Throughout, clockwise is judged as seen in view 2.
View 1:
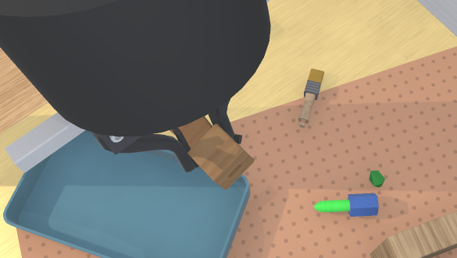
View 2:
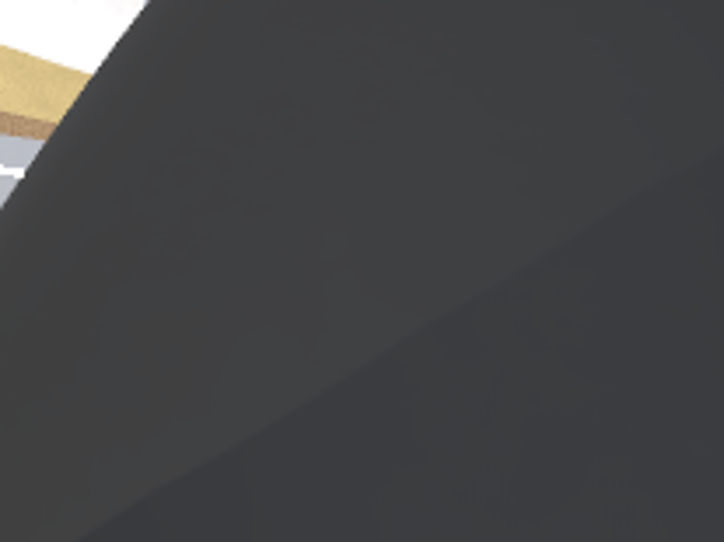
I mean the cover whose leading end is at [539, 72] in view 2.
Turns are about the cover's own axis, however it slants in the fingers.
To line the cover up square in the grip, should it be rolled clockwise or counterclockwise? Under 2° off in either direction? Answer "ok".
counterclockwise

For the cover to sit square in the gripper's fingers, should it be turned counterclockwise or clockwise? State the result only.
counterclockwise
